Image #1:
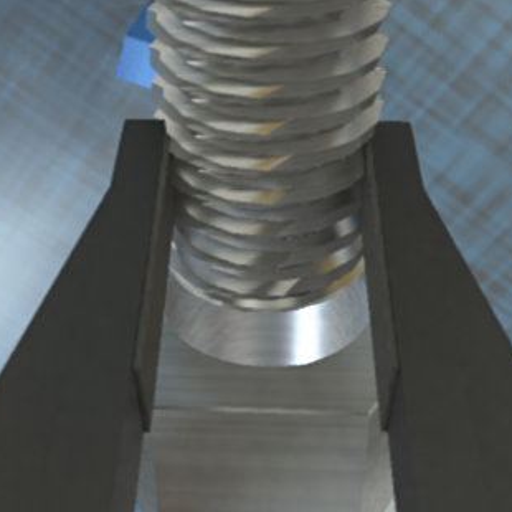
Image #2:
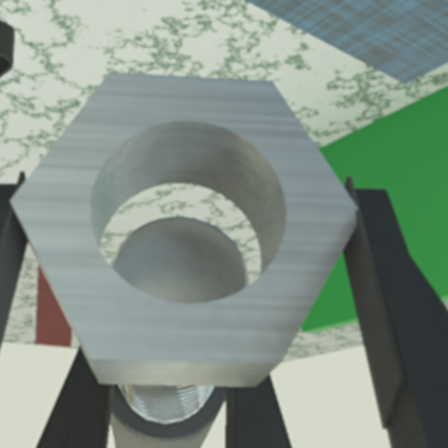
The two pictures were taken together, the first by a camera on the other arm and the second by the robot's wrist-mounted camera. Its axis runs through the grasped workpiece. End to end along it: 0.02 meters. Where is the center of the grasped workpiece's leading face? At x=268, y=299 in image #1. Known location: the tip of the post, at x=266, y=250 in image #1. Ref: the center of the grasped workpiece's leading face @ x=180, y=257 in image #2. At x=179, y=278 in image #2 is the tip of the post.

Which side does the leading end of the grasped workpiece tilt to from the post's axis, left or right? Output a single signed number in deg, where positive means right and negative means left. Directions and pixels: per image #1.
1
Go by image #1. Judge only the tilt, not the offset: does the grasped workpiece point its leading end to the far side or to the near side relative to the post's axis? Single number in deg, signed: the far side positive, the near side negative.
5
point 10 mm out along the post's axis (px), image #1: x=266, y=316
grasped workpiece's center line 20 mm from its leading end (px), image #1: x=266, y=424
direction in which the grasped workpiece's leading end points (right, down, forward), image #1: [0.03, -0.88, -0.48]
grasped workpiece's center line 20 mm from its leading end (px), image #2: x=189, y=209
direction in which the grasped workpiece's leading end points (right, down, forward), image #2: [-0.08, 0.35, 0.93]
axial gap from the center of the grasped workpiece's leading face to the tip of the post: 7.7 mm
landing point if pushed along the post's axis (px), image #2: x=178, y=275
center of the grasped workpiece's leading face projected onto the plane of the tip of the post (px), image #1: x=268, y=248
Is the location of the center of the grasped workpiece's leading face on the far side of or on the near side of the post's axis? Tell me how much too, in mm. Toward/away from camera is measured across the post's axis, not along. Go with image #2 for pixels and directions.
far side, 0.4 mm
